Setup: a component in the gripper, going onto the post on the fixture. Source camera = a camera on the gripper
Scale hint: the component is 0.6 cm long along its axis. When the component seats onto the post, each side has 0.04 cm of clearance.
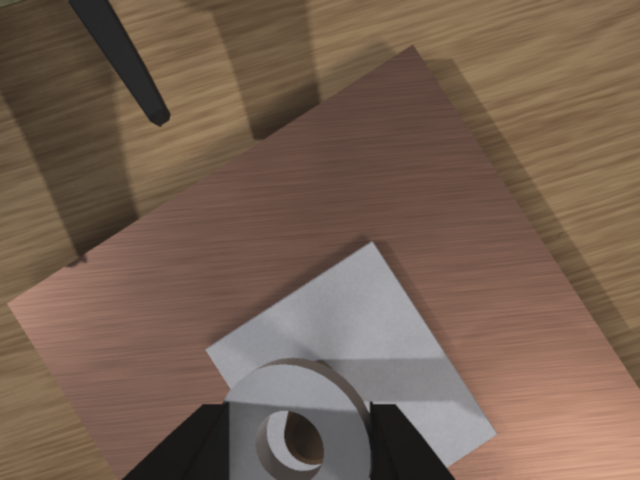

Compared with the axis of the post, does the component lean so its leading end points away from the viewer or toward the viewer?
toward
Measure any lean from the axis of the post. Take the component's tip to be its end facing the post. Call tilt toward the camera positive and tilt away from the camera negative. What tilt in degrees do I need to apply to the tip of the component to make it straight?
-3°
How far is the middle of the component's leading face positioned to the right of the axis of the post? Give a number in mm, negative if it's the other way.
-3.4
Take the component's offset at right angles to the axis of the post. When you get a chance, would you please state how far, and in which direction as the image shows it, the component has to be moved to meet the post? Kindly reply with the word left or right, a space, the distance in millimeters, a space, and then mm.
right 3.4 mm
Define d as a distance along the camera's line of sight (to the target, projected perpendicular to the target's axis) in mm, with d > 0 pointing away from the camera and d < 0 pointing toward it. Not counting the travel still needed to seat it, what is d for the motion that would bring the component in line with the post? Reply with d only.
3.1
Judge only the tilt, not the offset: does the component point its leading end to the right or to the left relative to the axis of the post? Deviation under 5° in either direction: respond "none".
right
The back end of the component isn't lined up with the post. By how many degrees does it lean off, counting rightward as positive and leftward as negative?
-17°
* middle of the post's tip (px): x=313, y=438
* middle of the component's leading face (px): x=298, y=435
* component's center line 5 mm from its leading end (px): x=290, y=445
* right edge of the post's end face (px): x=335, y=439
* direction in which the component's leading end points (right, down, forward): [0.29, 0.00, 0.96]
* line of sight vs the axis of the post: 22°
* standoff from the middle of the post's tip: 7.3 mm
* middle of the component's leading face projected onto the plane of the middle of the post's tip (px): x=300, y=423
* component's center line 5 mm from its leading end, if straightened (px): x=297, y=445
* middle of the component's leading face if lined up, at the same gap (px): x=313, y=451
